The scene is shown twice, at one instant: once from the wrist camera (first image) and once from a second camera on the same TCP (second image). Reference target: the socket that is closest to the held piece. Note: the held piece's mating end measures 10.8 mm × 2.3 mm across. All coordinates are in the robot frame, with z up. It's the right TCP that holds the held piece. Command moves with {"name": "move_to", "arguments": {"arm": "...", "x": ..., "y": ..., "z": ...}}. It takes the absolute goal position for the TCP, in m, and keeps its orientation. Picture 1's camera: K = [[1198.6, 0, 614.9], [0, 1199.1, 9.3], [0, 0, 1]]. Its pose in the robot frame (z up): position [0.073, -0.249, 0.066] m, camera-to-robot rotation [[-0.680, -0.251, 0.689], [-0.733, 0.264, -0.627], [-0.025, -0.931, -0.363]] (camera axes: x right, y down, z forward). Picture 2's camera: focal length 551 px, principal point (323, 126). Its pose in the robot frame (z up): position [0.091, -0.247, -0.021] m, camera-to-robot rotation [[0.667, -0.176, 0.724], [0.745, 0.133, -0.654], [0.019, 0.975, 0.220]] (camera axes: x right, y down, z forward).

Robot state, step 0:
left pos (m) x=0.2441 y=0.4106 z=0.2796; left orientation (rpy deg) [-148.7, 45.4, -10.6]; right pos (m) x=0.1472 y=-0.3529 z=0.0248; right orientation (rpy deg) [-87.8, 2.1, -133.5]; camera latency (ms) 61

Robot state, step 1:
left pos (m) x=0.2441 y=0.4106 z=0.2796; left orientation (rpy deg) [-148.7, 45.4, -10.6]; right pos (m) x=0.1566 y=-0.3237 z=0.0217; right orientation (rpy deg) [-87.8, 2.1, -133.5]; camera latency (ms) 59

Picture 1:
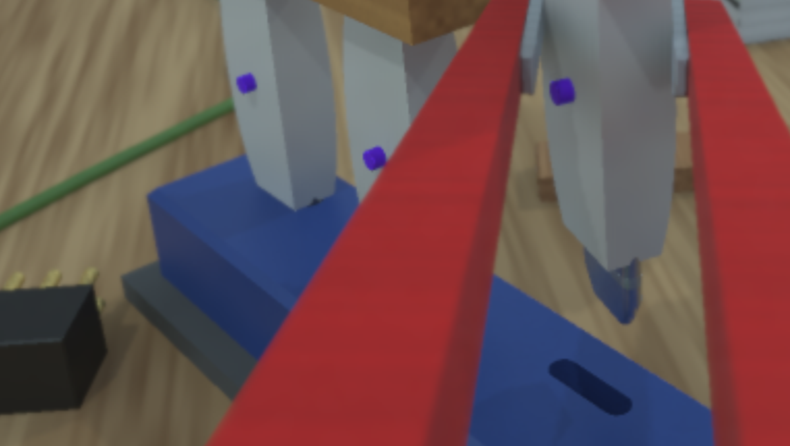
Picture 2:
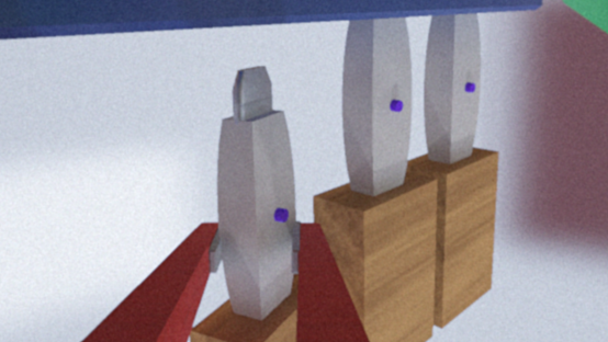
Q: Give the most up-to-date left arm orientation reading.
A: [-148.7, 45.4, -10.6]
